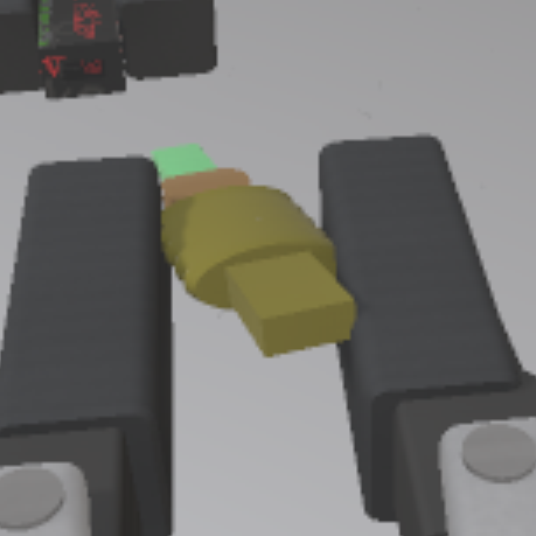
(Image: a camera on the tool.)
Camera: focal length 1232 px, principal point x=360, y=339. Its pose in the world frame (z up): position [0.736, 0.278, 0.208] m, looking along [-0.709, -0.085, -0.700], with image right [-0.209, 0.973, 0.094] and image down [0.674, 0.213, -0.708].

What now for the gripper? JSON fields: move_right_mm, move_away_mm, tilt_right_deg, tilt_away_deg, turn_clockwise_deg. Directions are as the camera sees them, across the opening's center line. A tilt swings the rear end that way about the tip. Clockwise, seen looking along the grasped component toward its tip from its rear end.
{"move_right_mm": -8.3, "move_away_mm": -4.0, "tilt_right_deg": -9, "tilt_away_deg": 7, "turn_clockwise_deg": 0}
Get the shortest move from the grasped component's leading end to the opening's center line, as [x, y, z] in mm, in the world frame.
[2.6, -8.1, 3.4]
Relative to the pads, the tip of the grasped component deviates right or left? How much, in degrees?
13.7° left
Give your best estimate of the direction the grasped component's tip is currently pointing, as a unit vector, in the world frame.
[-0.80, -0.50, -0.33]
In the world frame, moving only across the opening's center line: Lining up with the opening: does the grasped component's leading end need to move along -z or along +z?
+z
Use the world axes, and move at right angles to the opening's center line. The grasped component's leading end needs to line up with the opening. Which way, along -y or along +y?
-y
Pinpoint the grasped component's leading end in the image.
x=174, y=155
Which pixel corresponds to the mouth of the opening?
x=82, y=70
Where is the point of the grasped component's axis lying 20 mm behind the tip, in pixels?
x=226, y=221
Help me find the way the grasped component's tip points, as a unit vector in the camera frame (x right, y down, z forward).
[-0.35, -0.41, 0.84]
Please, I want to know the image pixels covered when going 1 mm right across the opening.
9.6
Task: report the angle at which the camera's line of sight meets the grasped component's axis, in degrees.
20.5
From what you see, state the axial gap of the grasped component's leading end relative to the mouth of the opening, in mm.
15
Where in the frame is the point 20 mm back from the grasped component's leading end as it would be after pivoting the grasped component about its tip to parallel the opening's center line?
x=192, y=250
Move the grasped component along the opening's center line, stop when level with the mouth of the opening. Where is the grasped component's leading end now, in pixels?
x=164, y=100
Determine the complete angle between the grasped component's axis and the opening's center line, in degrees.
11.2
